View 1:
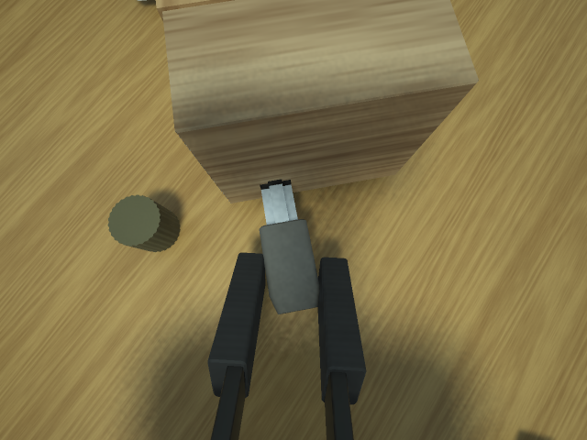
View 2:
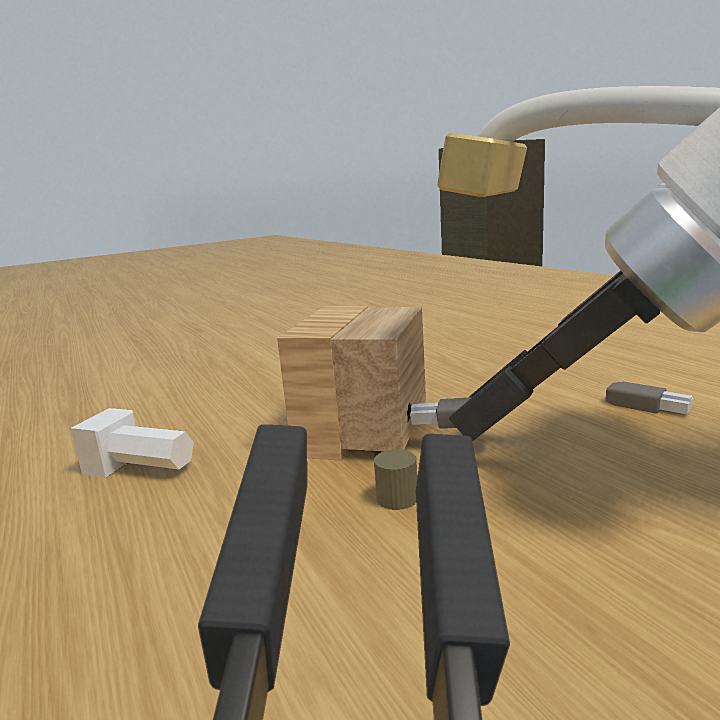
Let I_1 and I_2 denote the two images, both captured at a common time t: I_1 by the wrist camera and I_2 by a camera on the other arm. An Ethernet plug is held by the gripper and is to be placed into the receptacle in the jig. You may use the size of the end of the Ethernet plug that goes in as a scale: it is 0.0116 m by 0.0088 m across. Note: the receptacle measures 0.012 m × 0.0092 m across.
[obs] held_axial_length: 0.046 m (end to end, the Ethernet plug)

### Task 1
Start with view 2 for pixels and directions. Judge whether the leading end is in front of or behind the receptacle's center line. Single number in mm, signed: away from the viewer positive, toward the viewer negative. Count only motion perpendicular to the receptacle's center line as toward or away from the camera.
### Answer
0.4

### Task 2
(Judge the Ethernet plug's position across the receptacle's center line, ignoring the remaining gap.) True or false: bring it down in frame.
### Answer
False

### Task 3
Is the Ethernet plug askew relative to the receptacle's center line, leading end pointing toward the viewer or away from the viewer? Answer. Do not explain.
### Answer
Away

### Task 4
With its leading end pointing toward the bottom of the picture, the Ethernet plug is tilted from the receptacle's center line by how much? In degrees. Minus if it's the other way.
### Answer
5

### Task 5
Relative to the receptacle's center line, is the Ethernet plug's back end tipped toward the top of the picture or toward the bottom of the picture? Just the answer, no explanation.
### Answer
Up
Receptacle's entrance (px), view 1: (275, 185)
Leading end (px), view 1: (276, 190)
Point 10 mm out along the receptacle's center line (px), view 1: (280, 209)
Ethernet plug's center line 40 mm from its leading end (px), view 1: (295, 293)
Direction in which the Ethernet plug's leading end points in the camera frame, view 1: [-0.18, -0.93, 0.31]
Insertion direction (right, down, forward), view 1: [-0.18, -0.96, 0.22]
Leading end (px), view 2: (412, 414)
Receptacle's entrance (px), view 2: (409, 413)
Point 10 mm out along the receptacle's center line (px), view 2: (427, 413)
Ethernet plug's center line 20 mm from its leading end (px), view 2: (448, 413)
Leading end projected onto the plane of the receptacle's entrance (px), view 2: (409, 414)
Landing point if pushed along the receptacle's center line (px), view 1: (275, 186)
